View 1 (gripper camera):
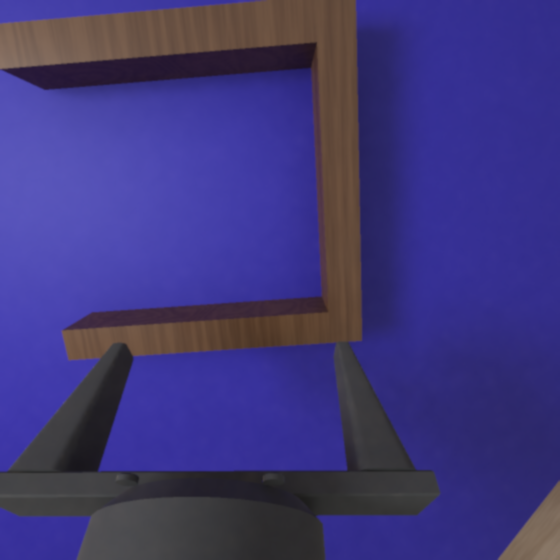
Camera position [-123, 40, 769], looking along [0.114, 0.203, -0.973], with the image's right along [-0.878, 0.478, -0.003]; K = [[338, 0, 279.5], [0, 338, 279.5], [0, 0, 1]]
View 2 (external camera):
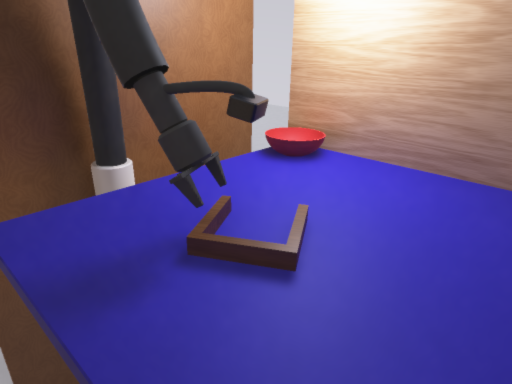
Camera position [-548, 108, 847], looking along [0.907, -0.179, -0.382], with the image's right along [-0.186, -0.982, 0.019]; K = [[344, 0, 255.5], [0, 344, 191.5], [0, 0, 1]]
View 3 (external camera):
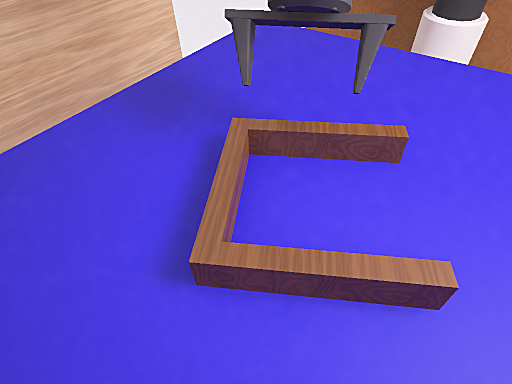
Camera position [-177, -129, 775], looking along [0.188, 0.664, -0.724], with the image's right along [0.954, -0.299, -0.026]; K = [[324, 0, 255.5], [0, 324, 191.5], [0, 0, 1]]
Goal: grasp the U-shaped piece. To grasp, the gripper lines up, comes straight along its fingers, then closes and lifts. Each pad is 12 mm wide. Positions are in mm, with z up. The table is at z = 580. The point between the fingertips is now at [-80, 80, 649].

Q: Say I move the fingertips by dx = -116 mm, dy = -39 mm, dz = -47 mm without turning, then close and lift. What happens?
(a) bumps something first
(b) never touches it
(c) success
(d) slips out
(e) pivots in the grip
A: a
